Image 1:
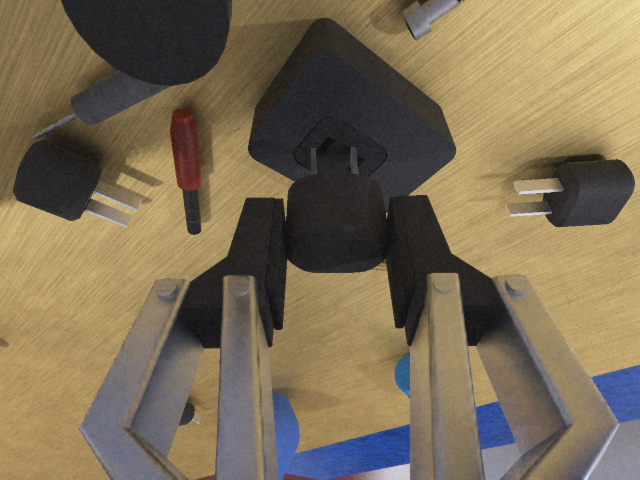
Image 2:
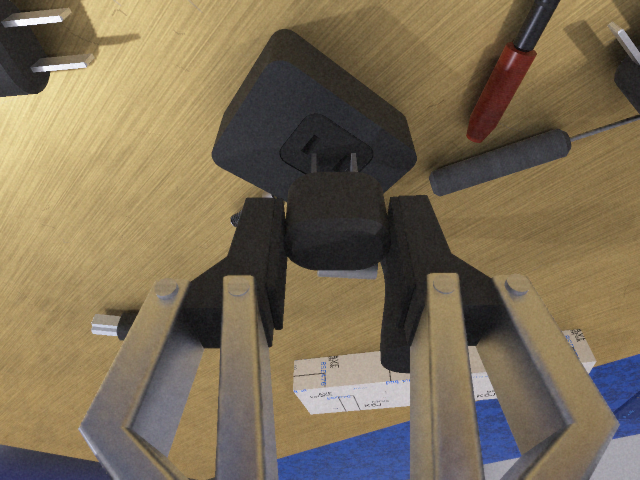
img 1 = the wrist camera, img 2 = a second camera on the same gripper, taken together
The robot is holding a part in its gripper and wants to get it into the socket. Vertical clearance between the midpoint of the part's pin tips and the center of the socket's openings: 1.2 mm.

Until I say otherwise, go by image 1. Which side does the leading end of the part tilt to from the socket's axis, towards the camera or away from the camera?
towards
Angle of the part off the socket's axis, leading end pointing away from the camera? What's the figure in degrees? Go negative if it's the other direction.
-2
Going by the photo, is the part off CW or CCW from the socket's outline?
It's off 37° CCW.
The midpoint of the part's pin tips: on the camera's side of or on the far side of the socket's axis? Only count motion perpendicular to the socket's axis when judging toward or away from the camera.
camera's side
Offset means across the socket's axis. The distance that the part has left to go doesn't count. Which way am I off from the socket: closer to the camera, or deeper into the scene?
Closer to the camera.
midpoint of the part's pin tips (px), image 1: (333, 154)
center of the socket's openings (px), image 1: (340, 156)
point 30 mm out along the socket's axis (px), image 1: (344, 222)
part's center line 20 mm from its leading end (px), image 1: (335, 199)
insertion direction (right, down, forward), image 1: [0.00, -0.76, 0.65]
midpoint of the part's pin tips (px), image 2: (333, 160)
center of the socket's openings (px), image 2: (326, 154)
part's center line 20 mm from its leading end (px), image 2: (335, 199)
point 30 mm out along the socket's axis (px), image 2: (327, 219)
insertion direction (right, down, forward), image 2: [0.00, -0.74, 0.67]
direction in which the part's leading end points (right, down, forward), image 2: [0.00, -0.71, 0.70]
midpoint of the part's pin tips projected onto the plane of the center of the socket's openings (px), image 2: (333, 158)
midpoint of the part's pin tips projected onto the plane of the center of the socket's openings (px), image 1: (333, 152)
